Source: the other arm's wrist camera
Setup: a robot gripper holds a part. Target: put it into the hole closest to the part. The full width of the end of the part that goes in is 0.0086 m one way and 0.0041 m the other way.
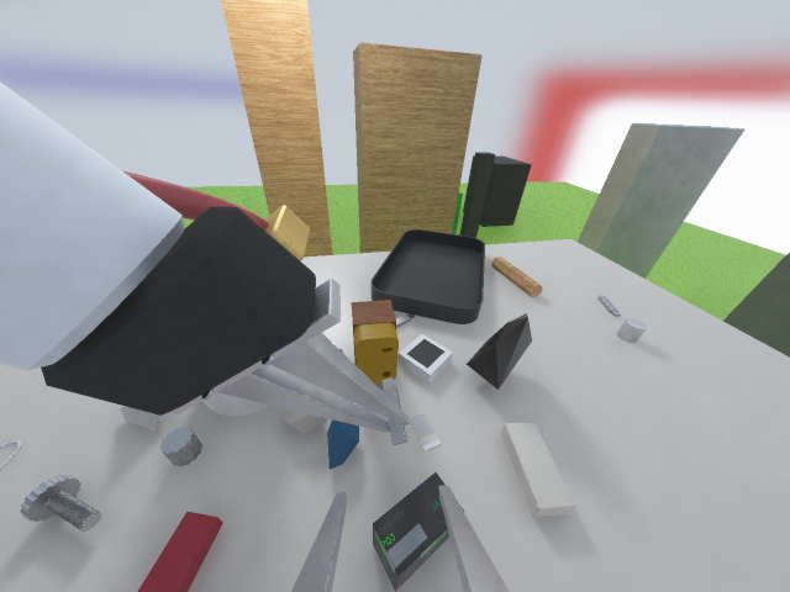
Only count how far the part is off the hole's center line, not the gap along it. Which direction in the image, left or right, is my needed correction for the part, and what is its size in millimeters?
Right, 3.6 mm
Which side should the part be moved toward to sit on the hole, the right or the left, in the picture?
right
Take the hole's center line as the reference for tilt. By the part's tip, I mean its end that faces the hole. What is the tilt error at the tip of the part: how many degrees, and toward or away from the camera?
20° toward the camera
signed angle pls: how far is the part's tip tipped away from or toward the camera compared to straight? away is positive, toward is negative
-20°
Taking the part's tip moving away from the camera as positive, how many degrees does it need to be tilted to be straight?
20°
